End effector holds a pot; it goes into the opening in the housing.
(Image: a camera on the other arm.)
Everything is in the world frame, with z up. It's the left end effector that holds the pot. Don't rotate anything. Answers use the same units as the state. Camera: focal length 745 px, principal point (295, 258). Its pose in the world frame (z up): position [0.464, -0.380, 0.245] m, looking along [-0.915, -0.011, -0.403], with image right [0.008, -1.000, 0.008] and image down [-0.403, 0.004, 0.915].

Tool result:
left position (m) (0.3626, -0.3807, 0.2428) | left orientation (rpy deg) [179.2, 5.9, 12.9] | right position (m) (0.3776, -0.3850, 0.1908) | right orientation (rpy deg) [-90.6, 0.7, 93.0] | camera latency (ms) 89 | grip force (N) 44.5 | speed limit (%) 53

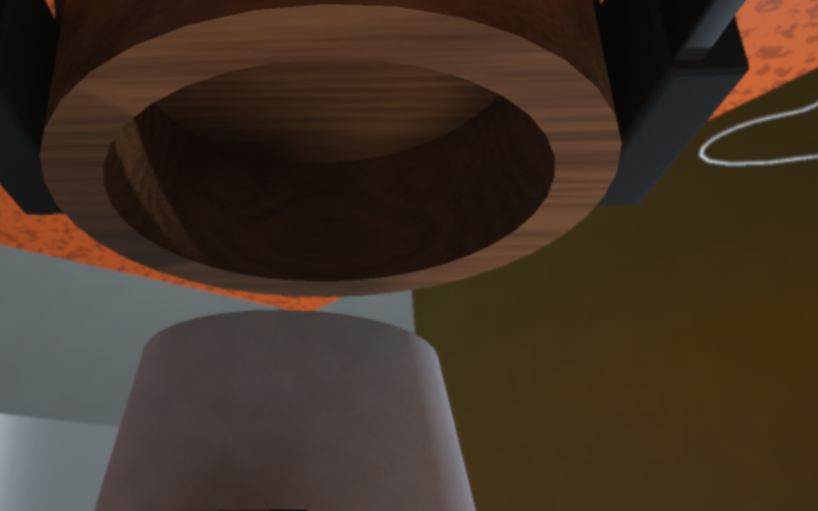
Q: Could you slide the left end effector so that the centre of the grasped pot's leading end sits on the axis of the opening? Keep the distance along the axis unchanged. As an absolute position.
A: (0.3853, -0.3849, 0.2428)
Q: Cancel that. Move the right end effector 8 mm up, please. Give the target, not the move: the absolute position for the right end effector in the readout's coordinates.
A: (0.3776, -0.3850, 0.1988)
